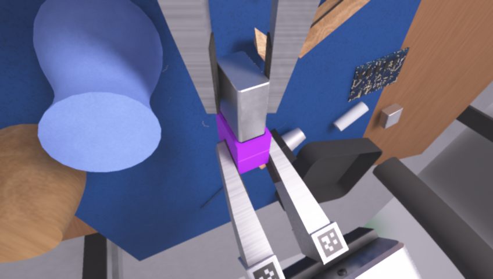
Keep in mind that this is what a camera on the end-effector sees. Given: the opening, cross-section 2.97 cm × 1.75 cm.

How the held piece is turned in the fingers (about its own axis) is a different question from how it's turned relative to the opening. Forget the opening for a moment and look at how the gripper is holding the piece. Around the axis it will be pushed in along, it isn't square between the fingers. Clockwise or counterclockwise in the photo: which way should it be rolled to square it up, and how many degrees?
clockwise, 25 degrees
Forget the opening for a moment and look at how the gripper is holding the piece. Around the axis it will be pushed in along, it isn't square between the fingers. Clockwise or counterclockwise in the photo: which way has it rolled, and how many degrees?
counterclockwise, 25 degrees
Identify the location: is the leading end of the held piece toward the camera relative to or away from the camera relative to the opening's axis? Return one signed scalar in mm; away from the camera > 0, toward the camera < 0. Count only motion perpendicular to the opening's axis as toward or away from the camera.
-2.4
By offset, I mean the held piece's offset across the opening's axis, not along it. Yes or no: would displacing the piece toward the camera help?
No
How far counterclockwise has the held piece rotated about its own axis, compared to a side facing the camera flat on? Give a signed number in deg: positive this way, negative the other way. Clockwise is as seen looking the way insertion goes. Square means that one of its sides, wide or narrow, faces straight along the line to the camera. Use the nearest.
25
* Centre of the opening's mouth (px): (242,121)
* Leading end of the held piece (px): (241,121)
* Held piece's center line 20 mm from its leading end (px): (241,93)
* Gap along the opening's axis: 2.9 mm
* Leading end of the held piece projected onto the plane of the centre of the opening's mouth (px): (241,124)
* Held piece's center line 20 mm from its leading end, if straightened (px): (241,93)
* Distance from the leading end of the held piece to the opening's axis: 2.4 mm
